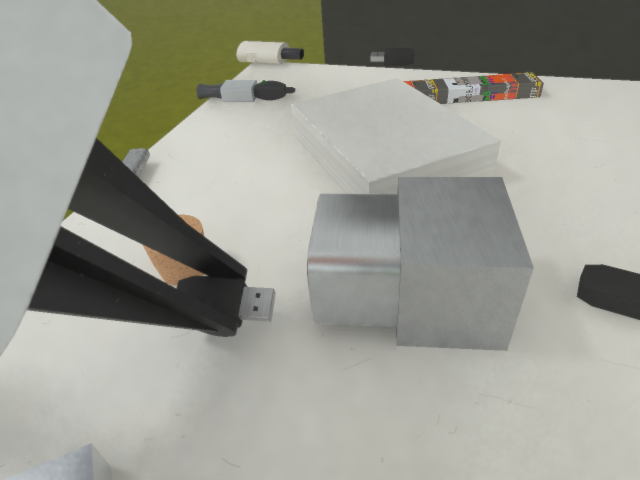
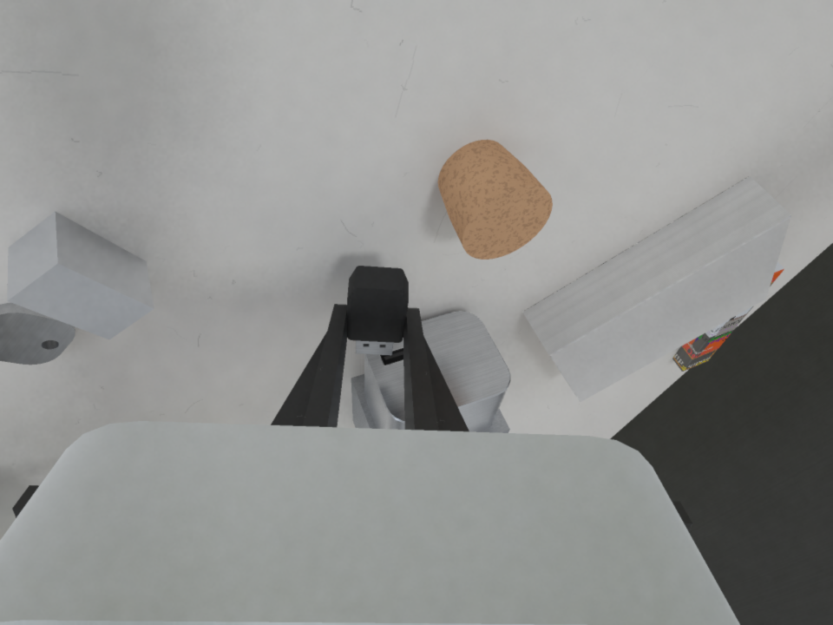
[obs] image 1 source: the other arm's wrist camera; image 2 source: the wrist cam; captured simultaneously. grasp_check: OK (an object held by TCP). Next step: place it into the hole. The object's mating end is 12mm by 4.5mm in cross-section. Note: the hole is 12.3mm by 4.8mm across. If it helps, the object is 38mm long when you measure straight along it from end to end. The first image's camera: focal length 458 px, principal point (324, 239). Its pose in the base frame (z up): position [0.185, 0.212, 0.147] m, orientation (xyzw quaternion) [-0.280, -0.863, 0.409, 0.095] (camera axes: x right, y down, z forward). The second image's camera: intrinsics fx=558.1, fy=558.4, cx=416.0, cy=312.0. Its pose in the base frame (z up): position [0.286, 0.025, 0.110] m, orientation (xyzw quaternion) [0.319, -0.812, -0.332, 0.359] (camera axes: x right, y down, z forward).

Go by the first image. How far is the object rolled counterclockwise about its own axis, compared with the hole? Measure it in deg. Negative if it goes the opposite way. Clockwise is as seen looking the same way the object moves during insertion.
-22
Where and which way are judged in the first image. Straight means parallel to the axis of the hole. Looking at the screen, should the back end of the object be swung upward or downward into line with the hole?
downward
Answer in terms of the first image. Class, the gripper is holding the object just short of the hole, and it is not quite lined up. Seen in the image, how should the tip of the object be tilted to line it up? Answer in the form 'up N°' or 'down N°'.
up 2°
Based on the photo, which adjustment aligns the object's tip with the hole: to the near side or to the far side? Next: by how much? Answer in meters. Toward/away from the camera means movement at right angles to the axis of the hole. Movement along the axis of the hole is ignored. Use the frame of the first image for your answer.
far side, 0.009 m
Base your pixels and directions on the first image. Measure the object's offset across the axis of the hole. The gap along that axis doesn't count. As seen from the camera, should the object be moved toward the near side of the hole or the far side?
far
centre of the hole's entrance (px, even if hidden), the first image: (315, 291)
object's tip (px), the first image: (272, 305)
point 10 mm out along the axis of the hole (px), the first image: (290, 290)
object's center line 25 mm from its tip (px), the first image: (209, 300)
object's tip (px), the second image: (374, 348)
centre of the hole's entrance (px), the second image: (398, 355)
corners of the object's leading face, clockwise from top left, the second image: (356, 342), (392, 344), (391, 355), (355, 353)
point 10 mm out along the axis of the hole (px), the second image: (399, 340)
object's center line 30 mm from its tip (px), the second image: (378, 294)
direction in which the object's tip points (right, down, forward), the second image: [-0.10, 0.58, 0.81]
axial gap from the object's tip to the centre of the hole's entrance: 0.015 m
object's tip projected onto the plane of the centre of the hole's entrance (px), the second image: (373, 371)
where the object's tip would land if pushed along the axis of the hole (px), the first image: (311, 306)
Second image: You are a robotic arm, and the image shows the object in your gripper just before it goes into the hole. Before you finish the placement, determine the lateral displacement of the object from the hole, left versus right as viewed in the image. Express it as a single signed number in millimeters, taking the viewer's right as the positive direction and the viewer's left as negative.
-8 mm
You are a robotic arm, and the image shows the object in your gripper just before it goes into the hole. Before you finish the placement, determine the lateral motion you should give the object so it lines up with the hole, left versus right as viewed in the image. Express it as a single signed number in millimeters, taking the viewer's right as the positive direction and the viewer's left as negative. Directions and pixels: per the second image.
+8 mm
